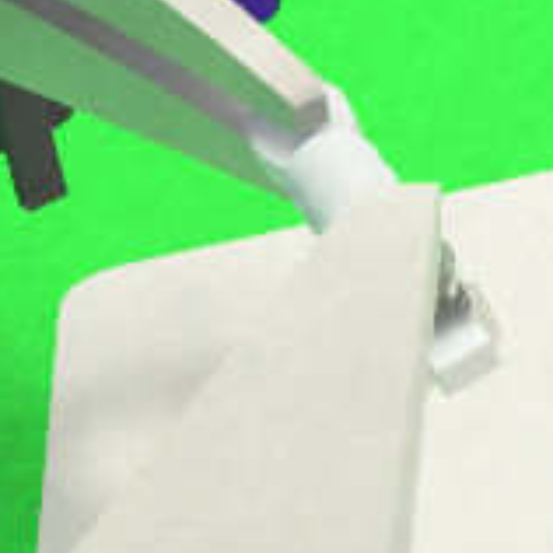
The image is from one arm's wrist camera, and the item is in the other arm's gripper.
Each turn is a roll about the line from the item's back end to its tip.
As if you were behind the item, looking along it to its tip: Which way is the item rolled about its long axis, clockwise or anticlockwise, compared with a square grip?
Clockwise
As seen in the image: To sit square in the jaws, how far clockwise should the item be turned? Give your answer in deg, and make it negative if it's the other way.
+14
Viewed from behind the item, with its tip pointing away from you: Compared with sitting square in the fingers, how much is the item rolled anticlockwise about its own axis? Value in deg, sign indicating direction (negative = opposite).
-14
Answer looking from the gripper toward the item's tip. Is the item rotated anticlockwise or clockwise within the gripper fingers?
Clockwise
